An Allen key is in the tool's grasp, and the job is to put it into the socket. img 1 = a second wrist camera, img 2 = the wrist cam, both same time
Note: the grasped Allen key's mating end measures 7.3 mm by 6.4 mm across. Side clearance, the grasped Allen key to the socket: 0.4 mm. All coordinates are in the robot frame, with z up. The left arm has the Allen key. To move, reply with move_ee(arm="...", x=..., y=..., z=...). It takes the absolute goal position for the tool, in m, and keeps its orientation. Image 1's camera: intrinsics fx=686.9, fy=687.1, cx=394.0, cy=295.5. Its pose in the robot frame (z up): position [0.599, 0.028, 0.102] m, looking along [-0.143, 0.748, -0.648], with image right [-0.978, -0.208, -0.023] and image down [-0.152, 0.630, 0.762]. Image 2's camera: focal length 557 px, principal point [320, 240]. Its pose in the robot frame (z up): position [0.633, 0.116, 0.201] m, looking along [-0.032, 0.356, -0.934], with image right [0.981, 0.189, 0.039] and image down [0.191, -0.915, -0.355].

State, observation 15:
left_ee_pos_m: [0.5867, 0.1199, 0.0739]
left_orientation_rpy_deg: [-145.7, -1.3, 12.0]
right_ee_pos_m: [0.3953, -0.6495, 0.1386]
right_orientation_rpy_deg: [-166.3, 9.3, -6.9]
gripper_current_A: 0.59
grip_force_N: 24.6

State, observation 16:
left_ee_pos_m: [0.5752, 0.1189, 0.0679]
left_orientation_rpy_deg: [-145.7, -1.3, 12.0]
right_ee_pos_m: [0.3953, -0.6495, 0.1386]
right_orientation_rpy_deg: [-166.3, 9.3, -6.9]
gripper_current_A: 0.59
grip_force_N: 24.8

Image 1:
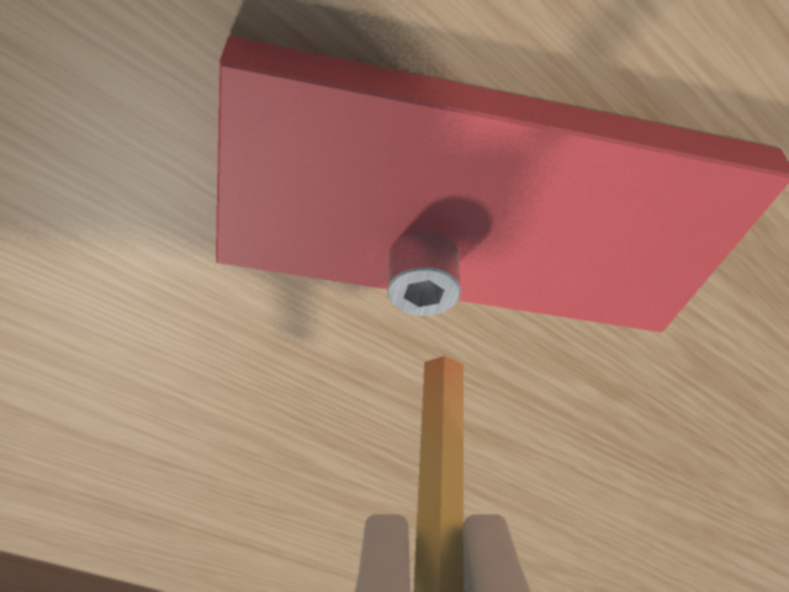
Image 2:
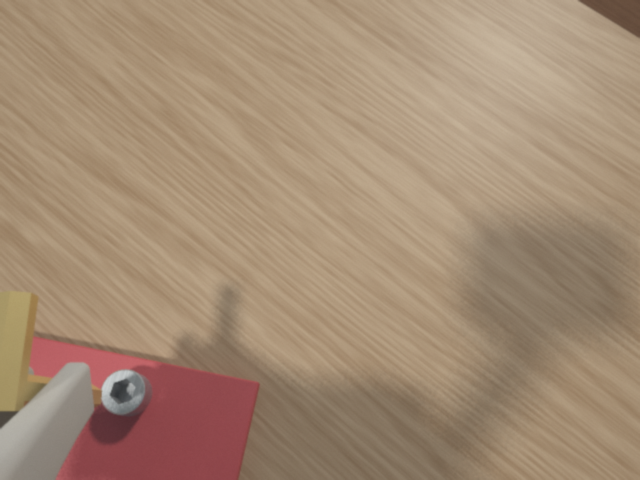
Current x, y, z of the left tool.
[0.5752, 0.1189, 0.0679]

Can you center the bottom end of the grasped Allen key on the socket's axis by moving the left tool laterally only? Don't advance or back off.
move_ee(arm="left", x=0.5774, y=0.1229, z=0.0679)

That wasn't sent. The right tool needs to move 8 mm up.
move_ee(arm="right", x=0.3953, y=-0.6495, z=0.1466)

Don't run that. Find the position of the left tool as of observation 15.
[0.5867, 0.1199, 0.0739]
